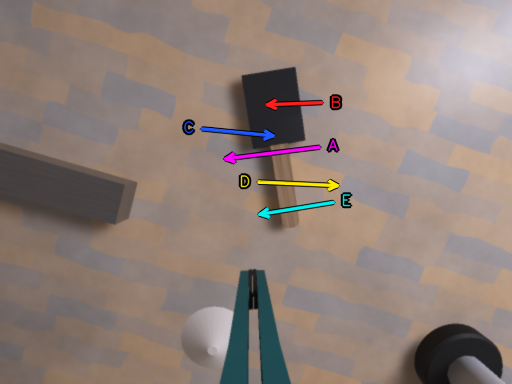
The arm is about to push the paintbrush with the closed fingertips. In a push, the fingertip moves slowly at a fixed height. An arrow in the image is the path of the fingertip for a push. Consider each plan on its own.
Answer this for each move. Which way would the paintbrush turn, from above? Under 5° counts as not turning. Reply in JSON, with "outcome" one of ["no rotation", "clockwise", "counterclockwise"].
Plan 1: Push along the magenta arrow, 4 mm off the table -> {"outcome": "clockwise"}
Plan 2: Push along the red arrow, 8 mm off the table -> {"outcome": "counterclockwise"}
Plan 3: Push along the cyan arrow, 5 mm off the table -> {"outcome": "clockwise"}
